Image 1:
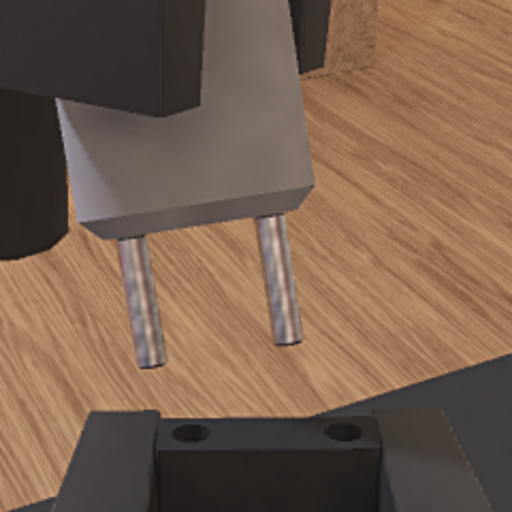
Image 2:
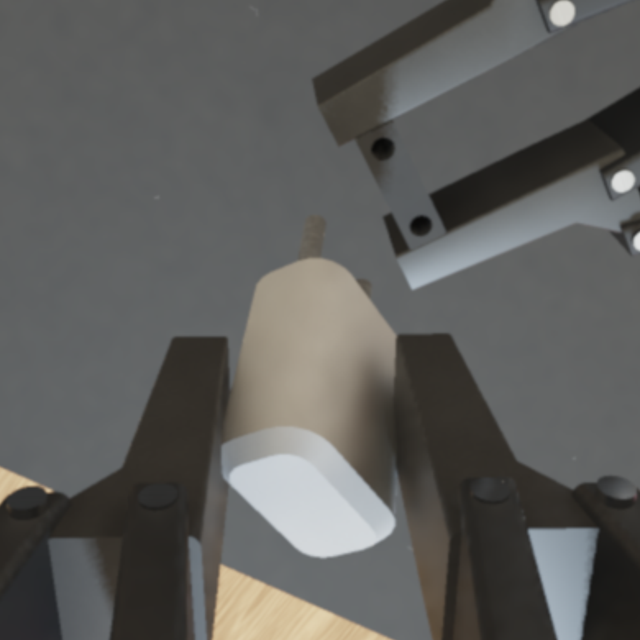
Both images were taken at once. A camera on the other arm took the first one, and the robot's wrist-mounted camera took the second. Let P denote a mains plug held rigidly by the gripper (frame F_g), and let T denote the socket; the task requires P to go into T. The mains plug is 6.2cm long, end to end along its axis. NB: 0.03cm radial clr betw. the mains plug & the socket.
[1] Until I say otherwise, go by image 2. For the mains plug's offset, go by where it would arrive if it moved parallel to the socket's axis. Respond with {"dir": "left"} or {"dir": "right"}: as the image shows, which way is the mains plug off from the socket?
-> {"dir": "left"}
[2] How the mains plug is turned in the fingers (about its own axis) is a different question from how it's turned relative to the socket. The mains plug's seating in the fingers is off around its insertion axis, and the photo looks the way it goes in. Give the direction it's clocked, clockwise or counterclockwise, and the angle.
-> counterclockwise, 32°
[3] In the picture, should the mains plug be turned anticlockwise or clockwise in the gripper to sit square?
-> clockwise
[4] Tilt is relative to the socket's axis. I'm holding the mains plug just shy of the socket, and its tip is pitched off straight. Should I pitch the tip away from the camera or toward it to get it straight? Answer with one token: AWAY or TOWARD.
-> AWAY
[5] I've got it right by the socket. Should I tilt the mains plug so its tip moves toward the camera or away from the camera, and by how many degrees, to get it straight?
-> Tip away from the camera, 11°
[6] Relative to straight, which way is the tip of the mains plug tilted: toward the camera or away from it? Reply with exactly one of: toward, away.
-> toward
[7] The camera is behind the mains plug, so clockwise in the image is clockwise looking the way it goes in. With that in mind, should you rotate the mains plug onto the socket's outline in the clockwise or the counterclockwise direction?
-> Rotate it in the clockwise direction.
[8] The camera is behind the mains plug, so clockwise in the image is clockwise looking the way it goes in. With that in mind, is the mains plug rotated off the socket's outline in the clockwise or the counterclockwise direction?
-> It's rotated off in the counterclockwise direction.
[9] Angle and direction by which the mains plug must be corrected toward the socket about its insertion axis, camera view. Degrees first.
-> 4° clockwise
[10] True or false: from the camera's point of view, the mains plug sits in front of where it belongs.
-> False
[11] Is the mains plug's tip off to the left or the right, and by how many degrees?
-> The right, 14°
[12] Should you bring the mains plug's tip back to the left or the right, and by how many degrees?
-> The left, 14°
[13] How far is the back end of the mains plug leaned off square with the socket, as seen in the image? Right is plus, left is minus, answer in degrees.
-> -14°
